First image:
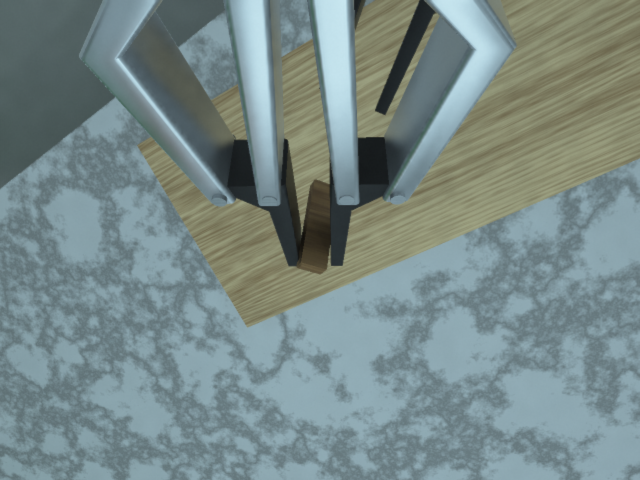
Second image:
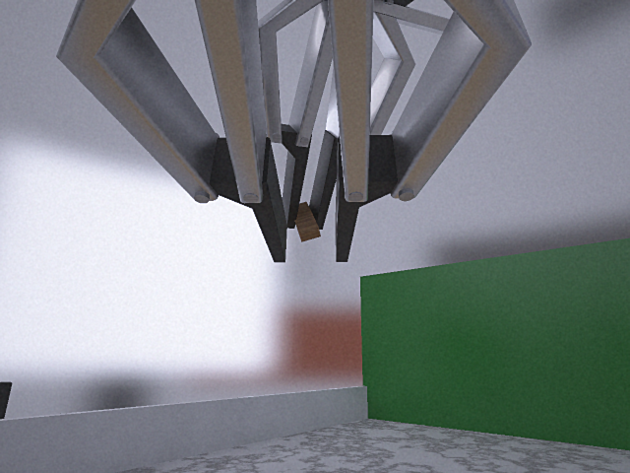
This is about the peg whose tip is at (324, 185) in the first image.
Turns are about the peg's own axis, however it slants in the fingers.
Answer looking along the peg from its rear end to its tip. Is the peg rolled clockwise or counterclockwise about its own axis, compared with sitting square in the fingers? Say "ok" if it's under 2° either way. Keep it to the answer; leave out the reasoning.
Clockwise

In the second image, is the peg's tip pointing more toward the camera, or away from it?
Toward

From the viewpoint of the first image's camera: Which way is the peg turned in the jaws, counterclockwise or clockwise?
Clockwise
